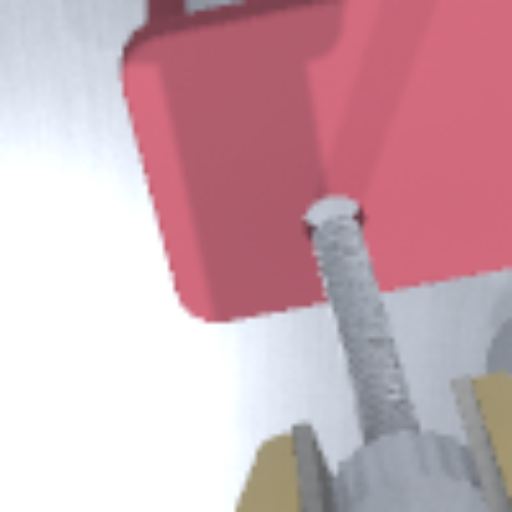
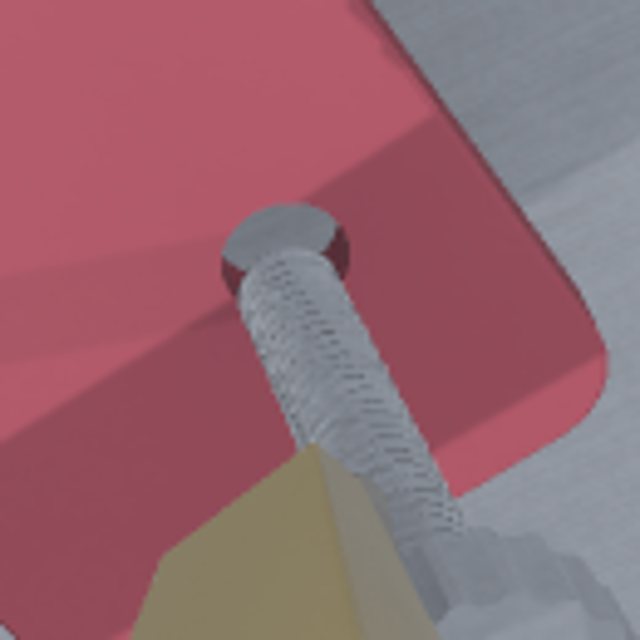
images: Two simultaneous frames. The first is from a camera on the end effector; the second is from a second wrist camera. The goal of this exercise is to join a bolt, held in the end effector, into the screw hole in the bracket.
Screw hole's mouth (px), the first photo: (334, 222)
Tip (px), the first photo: (336, 234)
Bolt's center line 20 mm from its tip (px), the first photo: (368, 350)
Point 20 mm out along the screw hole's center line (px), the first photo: (358, 323)
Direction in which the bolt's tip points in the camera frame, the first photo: [-0.10, -0.66, 0.74]
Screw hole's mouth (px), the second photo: (285, 260)
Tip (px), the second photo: (287, 292)
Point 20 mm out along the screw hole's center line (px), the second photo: (340, 455)
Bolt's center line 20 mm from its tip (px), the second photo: (370, 466)
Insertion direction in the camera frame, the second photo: [-0.06, -0.53, 0.85]
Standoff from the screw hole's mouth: 3.1 mm
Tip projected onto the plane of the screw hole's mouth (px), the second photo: (280, 265)
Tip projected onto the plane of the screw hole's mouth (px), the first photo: (333, 220)

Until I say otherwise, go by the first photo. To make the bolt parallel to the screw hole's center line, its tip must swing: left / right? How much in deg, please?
1 degree right

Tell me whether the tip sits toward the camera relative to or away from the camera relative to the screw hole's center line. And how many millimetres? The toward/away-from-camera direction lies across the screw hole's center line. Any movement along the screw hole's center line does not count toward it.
0.4 mm toward

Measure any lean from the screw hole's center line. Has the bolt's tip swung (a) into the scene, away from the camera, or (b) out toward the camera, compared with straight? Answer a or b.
b

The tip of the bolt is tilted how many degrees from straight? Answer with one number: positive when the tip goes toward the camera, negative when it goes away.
+6°
